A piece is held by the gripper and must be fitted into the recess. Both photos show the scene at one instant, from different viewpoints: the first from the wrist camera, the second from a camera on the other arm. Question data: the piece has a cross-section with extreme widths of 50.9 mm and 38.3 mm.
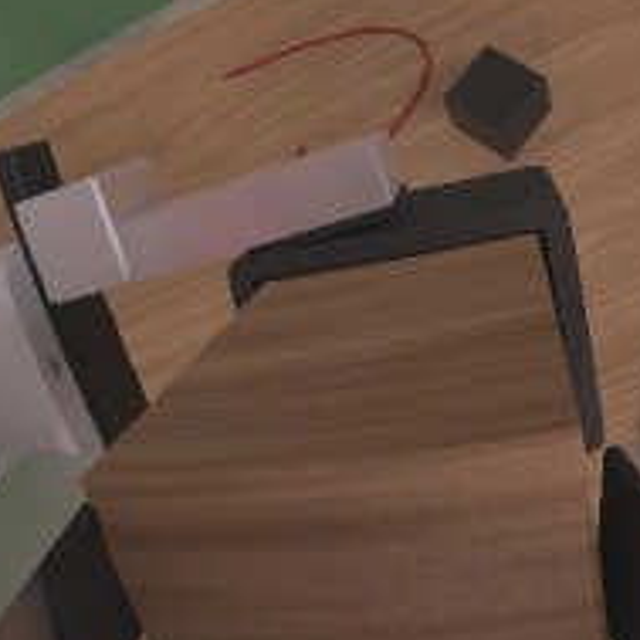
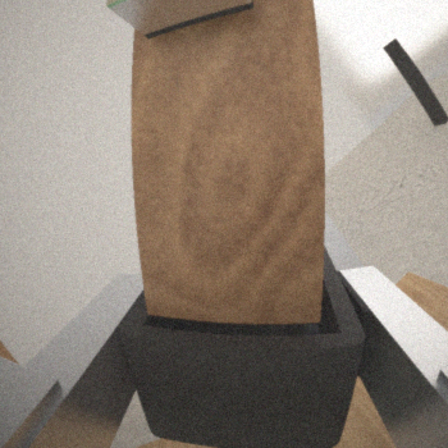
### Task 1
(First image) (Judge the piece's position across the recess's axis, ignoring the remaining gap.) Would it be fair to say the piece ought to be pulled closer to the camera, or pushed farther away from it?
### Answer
pushed
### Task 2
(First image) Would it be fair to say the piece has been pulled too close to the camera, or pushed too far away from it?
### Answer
pulled
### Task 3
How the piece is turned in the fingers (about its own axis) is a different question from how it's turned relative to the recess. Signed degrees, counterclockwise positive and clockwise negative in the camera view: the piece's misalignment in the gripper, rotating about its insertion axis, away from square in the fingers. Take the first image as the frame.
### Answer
12°
